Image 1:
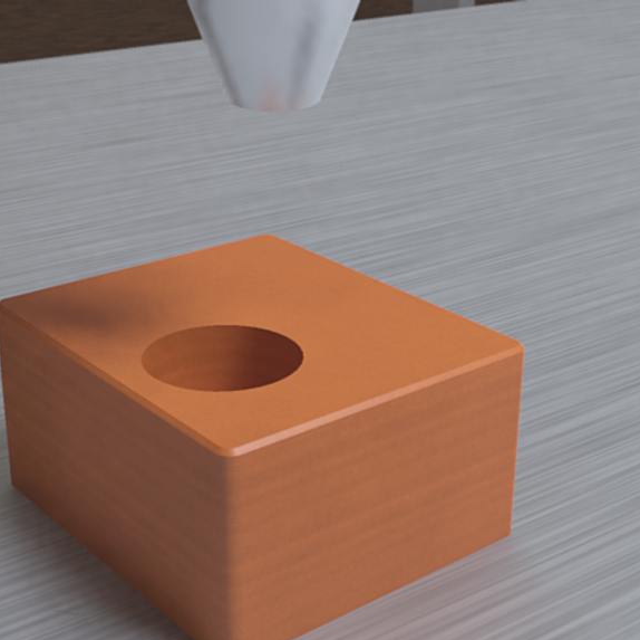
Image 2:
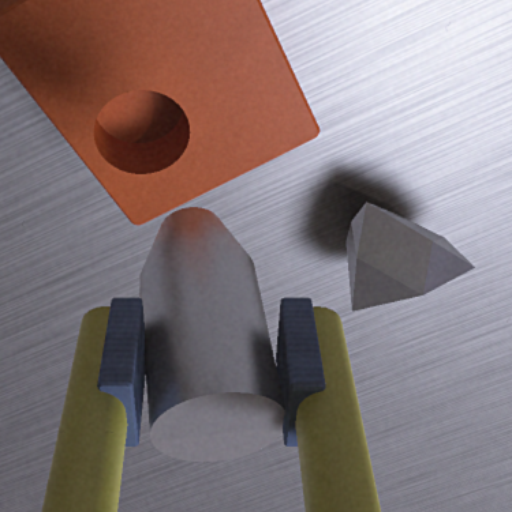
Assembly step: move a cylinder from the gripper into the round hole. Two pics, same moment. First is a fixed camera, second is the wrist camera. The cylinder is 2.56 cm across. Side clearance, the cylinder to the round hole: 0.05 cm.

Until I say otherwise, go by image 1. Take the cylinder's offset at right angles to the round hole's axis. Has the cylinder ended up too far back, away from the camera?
Yes
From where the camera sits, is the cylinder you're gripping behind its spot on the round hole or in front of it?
Behind
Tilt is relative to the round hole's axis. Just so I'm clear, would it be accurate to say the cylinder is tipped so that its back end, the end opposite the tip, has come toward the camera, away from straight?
Yes
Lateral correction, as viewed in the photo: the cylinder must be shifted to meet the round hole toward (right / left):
Left
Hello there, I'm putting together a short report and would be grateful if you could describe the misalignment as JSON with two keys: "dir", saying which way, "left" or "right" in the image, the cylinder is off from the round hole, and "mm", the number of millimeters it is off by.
{"dir": "right", "mm": 9}
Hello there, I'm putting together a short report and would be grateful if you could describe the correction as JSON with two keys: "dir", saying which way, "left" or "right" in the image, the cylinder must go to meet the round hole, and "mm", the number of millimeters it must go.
{"dir": "left", "mm": 9}
